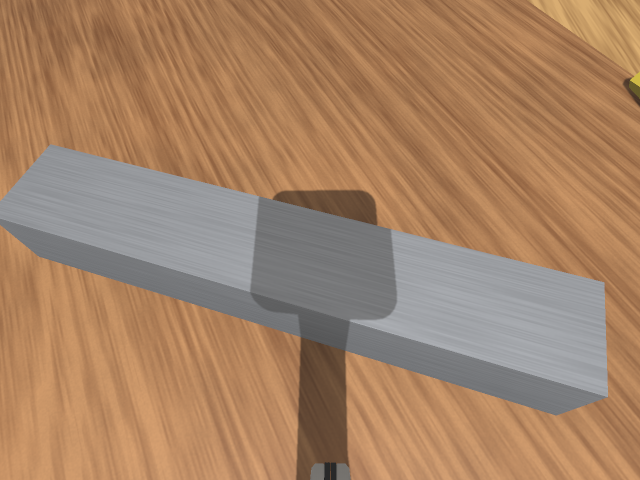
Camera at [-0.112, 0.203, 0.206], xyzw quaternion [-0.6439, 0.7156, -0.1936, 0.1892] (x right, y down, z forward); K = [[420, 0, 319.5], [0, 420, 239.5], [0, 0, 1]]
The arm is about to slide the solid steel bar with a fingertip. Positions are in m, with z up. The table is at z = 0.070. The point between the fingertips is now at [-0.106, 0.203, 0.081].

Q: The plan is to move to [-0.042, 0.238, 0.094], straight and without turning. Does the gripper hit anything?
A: Yes.
